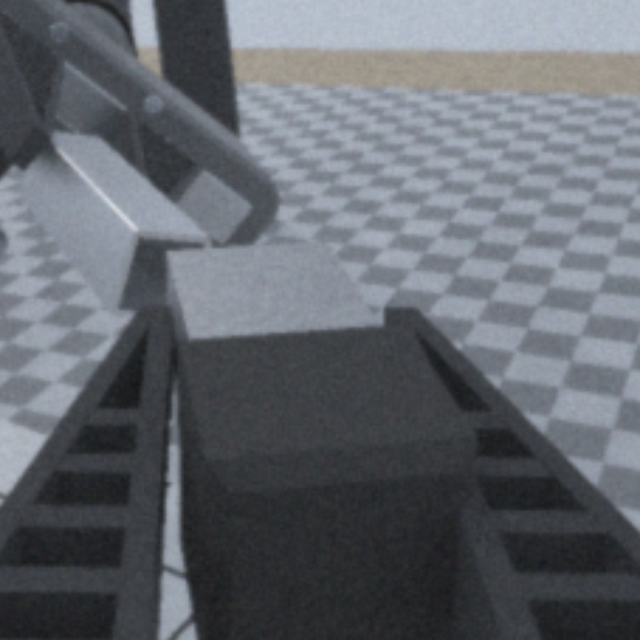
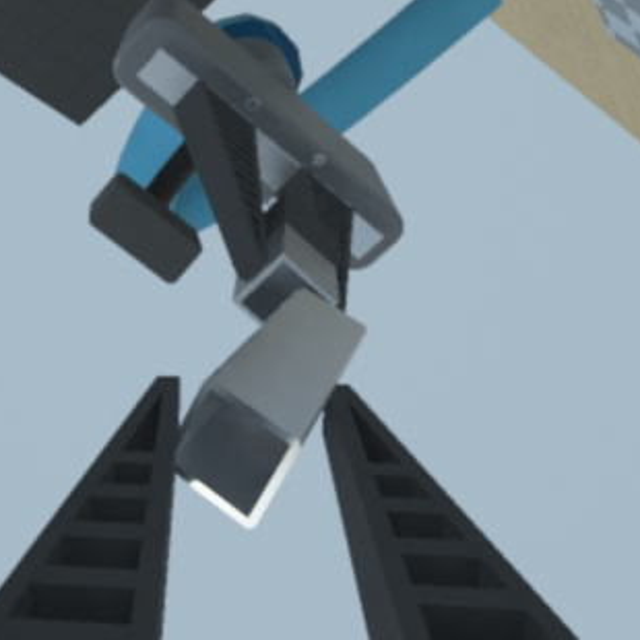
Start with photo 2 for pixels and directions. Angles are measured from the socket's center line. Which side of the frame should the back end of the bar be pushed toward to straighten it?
Right

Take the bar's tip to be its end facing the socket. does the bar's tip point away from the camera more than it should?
yes

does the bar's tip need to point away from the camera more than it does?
no

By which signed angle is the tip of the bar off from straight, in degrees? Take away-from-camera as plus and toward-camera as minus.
+12°

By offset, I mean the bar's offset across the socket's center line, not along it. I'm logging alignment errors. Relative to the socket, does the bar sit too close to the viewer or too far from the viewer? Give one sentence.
It sits too close to the viewer.

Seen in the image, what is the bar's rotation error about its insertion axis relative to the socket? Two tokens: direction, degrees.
anticlockwise 17

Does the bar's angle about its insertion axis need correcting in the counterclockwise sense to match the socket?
No.

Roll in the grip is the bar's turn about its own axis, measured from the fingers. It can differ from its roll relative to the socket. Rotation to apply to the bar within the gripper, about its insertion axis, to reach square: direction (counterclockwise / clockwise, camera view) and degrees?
counterclockwise, 25°

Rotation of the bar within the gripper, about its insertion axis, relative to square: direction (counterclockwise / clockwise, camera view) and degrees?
clockwise, 25°

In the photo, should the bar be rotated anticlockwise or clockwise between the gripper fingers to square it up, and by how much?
It should be rotated 25° anticlockwise between the fingers.

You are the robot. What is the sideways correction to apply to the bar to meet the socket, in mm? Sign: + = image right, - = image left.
-6.7 mm

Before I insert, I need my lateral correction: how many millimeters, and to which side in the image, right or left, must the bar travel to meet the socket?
6.7 mm, left
